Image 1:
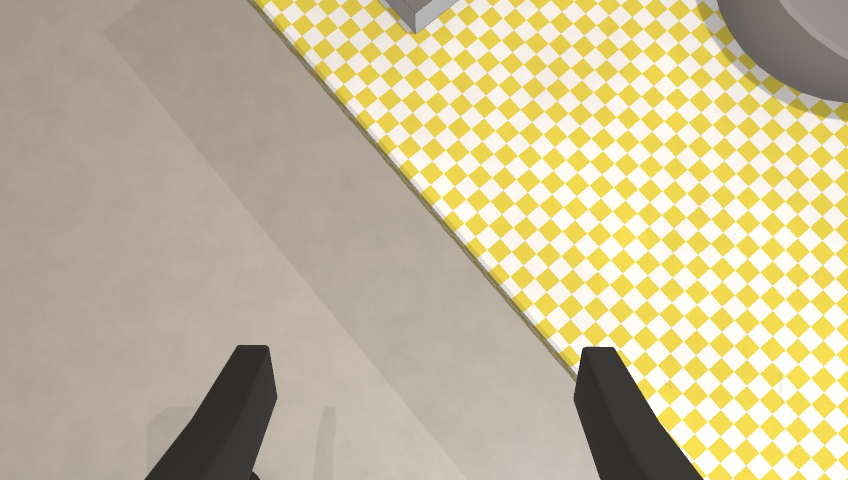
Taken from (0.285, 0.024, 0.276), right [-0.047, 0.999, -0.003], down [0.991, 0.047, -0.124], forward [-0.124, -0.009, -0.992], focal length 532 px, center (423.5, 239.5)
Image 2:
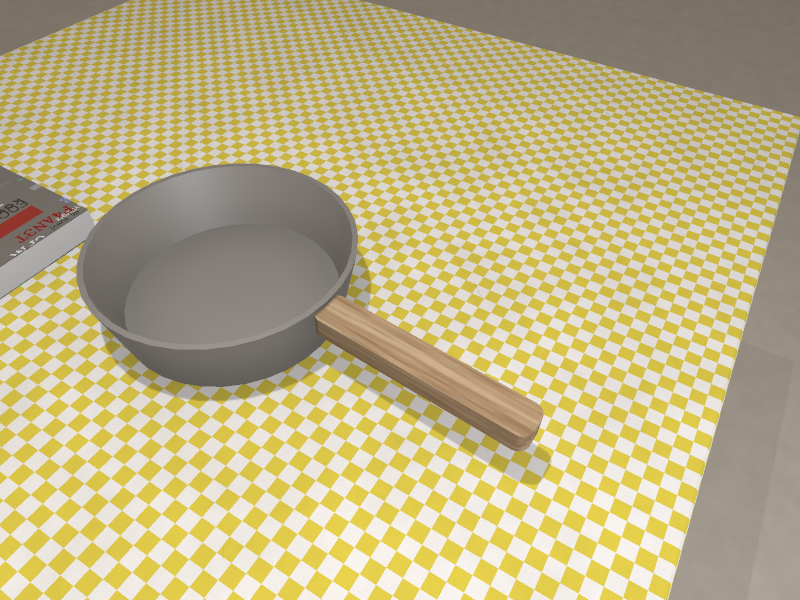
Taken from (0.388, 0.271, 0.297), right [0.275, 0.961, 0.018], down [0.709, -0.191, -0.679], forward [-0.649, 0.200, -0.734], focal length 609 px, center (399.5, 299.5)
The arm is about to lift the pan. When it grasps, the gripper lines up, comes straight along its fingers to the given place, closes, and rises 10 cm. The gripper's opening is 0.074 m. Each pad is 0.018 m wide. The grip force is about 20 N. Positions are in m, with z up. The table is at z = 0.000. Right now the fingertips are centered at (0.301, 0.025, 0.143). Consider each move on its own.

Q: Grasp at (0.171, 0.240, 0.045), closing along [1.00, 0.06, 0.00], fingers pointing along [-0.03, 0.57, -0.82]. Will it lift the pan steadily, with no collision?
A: No

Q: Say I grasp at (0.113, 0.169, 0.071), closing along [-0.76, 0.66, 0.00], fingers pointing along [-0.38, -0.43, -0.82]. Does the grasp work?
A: No.
